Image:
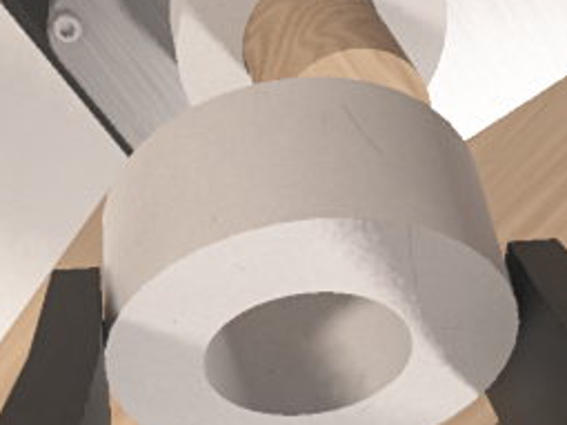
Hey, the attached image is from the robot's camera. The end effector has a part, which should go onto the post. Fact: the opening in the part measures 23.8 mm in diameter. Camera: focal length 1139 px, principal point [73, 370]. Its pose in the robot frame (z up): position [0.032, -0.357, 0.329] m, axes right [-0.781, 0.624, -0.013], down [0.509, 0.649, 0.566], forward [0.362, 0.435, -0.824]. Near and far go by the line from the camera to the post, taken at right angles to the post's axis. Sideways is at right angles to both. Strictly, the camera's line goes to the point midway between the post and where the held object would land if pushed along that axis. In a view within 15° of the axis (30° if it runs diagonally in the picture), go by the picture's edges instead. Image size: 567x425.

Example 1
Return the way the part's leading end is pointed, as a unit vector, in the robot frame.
[-0.20, -0.27, -0.94]

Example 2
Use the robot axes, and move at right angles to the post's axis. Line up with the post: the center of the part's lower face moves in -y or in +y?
+y

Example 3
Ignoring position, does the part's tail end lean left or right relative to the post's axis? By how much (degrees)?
8 degrees left

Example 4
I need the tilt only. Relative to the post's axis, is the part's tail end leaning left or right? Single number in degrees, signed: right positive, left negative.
-8

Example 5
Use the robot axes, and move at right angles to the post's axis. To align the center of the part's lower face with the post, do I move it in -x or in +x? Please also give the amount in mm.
11.1 mm -x

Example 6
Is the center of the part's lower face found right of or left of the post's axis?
left

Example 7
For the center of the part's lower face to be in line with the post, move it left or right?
right

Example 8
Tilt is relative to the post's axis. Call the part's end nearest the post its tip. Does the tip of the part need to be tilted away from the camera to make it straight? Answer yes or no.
yes
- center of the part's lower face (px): [286, 221]
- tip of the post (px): [351, 126]
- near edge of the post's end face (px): [326, 56]
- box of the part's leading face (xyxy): [102, 75, 478, 334]
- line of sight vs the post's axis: 26 degrees
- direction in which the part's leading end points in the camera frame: [0.00, -0.81, 0.59]
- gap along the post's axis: 28.8 mm
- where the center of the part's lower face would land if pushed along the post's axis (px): [259, 131]
